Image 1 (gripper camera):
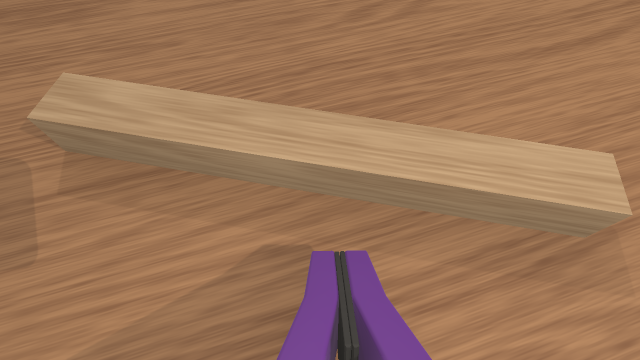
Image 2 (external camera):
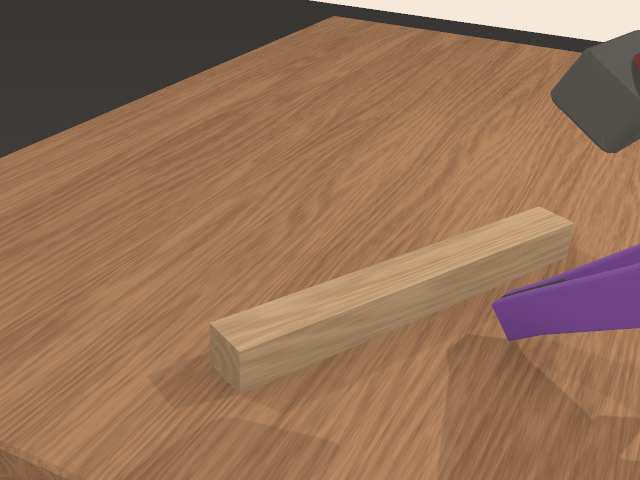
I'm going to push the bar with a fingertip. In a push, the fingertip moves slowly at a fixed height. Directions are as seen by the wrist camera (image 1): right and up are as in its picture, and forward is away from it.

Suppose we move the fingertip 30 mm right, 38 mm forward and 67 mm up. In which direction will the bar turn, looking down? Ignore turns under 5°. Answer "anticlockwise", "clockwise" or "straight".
anticlockwise

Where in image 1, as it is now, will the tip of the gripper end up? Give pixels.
(400, 102)
